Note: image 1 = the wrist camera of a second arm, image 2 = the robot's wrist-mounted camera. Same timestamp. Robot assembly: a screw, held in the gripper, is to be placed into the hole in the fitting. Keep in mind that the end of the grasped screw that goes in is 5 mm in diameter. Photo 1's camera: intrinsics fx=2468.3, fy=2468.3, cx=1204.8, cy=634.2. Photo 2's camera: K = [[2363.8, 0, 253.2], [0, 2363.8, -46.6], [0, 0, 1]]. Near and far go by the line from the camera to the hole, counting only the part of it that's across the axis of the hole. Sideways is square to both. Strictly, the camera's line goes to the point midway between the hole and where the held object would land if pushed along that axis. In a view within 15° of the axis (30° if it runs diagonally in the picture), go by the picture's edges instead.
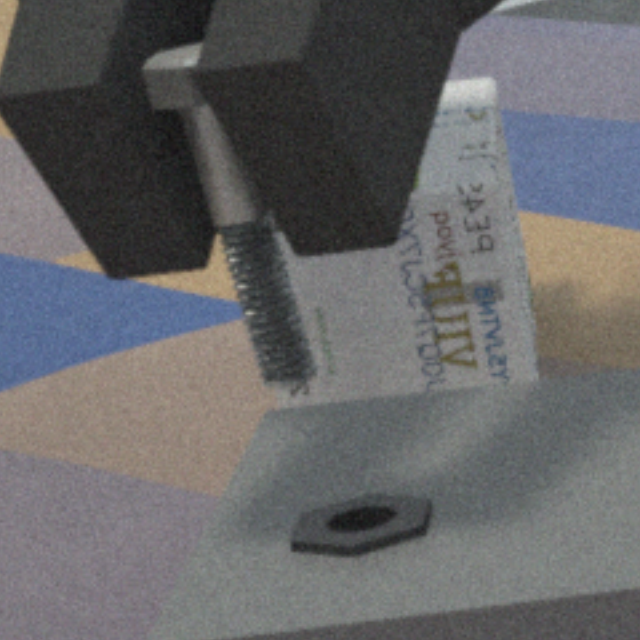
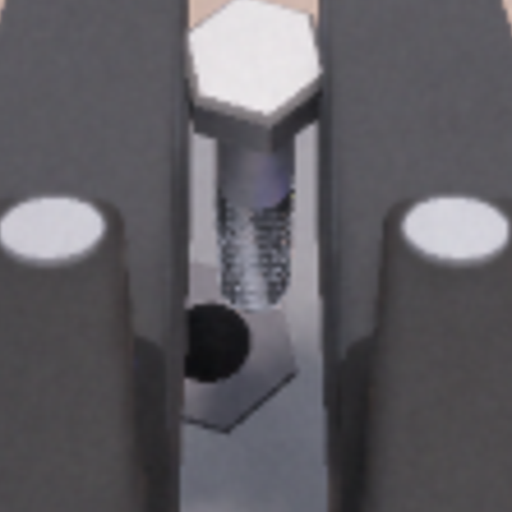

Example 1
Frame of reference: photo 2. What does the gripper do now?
Tilt the screw's top 4 degrees left, pivoting on its tip. Shift the screw 4 mm left and 2 mm farther from the camera. Then slide it straight in.
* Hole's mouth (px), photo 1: (361, 518)
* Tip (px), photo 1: (291, 379)
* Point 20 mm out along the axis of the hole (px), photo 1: (314, 304)
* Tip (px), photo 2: (254, 281)
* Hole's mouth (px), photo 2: (208, 342)
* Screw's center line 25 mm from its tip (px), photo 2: (254, 89)
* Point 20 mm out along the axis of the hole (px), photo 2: (182, 212)
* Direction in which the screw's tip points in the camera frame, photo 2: [0.00, 0.56, 0.83]
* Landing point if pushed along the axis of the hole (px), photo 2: (266, 361)
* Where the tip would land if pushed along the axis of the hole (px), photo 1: (321, 514)
